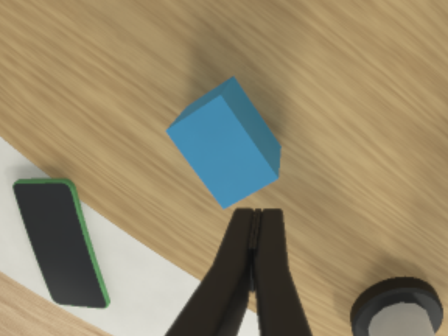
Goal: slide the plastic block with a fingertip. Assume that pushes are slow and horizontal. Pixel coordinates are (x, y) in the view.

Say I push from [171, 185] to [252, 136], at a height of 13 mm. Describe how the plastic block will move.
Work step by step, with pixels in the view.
In the view, it goes mostly right.
The center of mass is at [228, 139]. Projected to the push's height, it's at [231, 131].
The push's line passes below the center of mass.
Pushing right, below the center of mass, turns it counterclockwise.
Answer: It slides, and turns counterclockwise by about 55° (seen from above).
